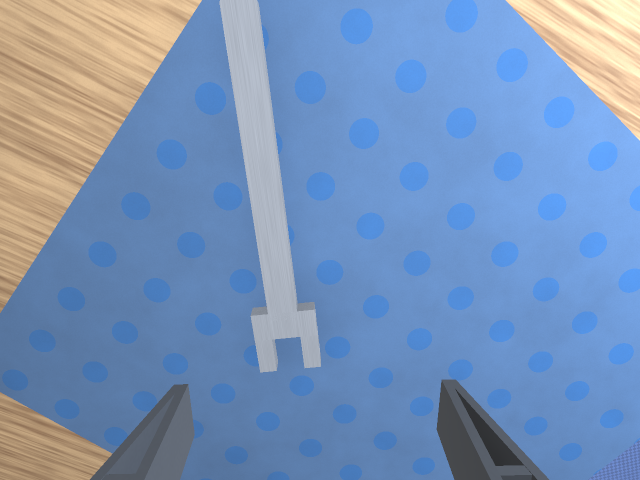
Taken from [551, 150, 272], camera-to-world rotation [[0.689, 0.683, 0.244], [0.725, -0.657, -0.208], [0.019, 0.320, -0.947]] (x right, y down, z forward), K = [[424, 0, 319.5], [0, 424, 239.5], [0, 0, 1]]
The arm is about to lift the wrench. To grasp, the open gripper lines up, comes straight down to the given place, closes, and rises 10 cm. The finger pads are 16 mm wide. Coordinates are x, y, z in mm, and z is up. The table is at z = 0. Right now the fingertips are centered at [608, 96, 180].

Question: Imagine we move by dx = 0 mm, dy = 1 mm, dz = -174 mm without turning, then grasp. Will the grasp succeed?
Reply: No.

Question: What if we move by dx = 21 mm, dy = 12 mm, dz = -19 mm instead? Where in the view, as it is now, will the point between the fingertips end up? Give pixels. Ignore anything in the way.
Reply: [389, 383]

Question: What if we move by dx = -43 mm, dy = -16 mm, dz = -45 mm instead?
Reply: [198, 272]

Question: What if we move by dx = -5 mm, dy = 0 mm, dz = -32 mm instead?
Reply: [303, 331]

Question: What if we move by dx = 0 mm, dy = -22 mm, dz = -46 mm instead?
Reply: [272, 357]
